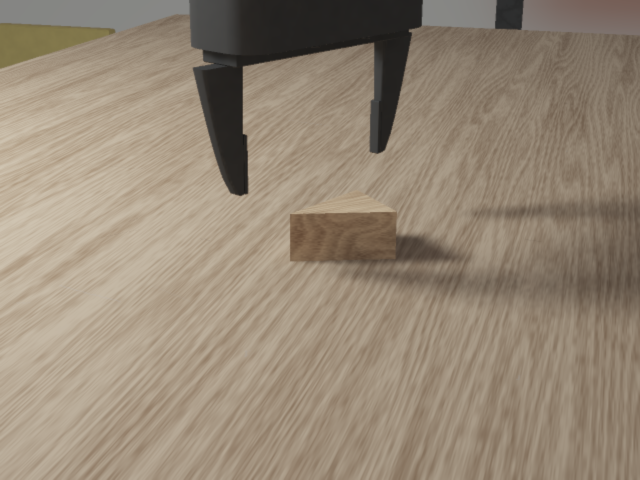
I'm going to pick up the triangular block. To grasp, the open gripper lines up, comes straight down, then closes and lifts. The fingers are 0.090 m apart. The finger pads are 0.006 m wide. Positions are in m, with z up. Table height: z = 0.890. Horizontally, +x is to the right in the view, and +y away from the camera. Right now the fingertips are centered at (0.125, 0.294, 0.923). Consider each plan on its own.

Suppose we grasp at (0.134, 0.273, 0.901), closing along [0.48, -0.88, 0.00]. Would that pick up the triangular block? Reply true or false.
true

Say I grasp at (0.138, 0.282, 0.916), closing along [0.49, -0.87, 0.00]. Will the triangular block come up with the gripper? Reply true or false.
false

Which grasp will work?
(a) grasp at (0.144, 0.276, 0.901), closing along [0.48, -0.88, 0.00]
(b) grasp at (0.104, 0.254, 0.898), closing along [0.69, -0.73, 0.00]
(a)

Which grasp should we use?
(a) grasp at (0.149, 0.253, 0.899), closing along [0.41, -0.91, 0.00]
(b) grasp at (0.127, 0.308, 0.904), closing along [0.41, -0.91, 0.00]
(a)

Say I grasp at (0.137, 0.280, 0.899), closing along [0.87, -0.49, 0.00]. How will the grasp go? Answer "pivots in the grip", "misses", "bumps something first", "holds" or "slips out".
holds

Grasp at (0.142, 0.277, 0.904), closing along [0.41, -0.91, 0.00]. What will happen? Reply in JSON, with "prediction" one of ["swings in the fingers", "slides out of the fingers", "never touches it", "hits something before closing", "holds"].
{"prediction": "holds"}

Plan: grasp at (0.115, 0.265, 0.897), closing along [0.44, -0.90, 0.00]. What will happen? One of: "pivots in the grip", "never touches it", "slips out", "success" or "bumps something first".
success

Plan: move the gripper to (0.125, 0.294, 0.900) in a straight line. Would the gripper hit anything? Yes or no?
No
